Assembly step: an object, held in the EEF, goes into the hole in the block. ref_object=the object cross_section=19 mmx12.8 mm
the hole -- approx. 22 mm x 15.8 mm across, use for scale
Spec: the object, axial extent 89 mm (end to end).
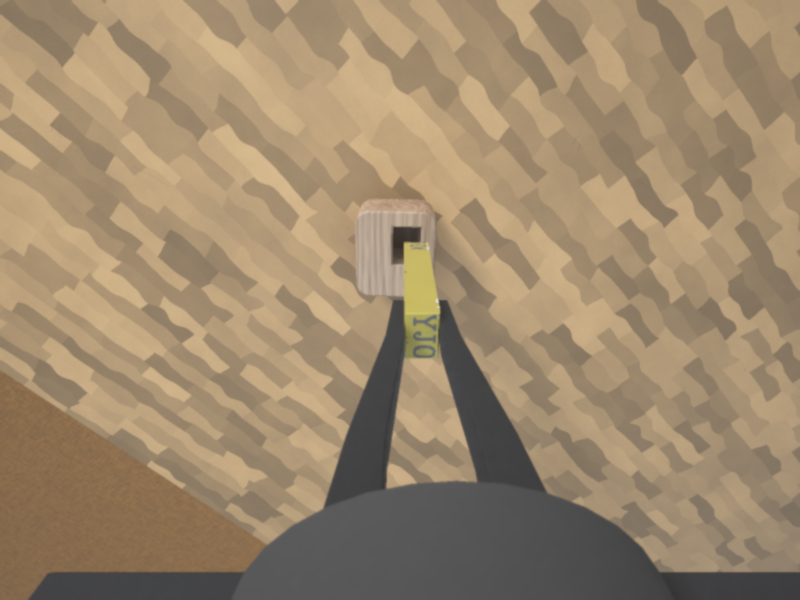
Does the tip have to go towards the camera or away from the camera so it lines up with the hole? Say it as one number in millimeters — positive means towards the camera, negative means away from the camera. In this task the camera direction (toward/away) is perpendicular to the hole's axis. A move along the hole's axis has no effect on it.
+3.9
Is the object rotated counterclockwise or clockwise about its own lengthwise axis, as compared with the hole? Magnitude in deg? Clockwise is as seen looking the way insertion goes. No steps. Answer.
Counterclockwise, 1°
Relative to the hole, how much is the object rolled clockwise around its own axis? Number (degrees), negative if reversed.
-1
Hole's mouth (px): (406,246)
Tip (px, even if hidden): (415,259)
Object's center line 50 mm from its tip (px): (418,295)
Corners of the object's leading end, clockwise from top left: (405,243), (426,243), (426,274), (404,274)
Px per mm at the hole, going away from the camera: 1.7
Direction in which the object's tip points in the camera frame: [0.00, -0.40, 0.91]
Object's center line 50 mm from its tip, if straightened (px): (418,295)
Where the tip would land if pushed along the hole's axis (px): (415,252)
